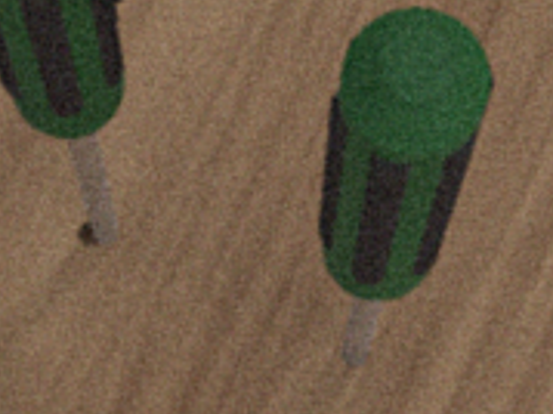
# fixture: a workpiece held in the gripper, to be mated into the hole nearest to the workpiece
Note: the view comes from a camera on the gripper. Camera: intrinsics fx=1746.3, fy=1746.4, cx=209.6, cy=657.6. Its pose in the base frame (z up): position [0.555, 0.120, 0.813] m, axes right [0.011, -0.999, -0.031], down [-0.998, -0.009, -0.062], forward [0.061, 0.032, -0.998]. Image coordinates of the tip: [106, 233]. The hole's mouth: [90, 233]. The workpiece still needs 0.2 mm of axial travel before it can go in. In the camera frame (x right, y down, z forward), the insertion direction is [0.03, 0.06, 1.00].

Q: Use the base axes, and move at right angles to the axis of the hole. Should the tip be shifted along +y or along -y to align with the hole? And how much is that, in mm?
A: 2.0 mm +y
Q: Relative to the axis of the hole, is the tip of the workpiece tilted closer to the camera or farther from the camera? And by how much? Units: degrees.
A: 1° farther
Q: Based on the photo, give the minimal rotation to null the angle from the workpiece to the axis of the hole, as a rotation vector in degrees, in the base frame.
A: [-1, 0, 0]
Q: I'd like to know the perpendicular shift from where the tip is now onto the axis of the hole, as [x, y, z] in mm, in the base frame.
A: [0.0, 2.0, 0.0]
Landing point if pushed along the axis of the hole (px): [106, 234]
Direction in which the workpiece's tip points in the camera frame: [0.02, 0.06, 1.00]
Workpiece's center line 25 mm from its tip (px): [88, 164]
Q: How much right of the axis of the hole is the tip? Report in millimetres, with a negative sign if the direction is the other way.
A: +1.9
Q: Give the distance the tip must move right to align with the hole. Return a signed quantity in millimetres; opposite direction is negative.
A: -1.9
